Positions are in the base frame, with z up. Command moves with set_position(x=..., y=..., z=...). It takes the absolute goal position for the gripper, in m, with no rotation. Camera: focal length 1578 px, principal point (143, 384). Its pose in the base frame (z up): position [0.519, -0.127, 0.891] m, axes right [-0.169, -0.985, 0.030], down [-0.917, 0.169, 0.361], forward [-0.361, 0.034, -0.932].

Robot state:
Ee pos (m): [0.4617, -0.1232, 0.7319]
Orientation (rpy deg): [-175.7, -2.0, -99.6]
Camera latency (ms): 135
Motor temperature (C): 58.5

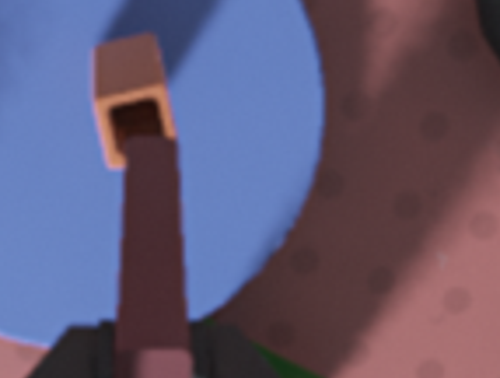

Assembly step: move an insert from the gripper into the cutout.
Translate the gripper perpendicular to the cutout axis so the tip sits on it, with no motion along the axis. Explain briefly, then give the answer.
Now at [0.4617, -0.1232, 0.7319]
Move by [0.0033, 0.0013, 0.0000]
x: 0.4617 + 0.0033 = 0.4650
y: -0.1232 + 0.0013 = -0.1219
z: 0.7319 + 0.0000 = 0.7319
Final answer: set_position(x=0.4650, y=-0.1219, z=0.7319)
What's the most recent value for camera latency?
135 ms
